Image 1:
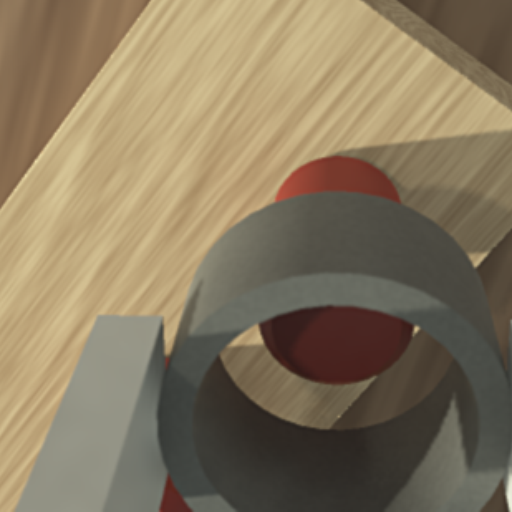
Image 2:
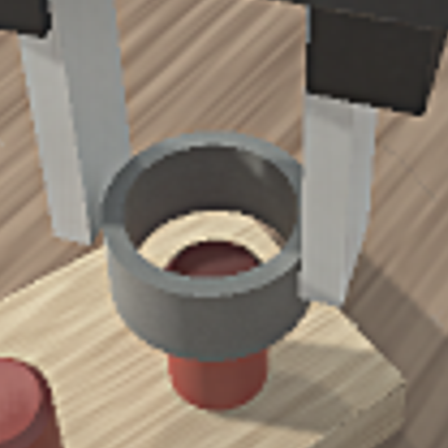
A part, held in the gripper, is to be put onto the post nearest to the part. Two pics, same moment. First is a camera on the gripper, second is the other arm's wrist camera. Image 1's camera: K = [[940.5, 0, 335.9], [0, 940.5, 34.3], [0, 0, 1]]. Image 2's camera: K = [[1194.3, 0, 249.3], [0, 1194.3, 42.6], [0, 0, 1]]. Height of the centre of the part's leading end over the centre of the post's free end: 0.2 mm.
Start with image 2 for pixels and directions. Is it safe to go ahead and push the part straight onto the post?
Yes. It's lined up and straight, so slide it straight on.
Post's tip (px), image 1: (336, 327)
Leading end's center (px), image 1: (336, 328)
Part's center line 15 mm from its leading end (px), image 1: (335, 404)
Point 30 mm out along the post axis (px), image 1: (334, 502)
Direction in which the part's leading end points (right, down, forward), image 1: [0.01, -0.30, 0.95]
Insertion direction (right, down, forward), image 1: [0.01, -0.30, 0.95]
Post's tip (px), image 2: (213, 274)
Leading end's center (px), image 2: (213, 274)
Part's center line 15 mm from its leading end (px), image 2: (211, 223)
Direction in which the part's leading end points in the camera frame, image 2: [0.01, 0.76, 0.65]
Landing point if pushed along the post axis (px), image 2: (213, 274)
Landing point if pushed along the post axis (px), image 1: (336, 327)
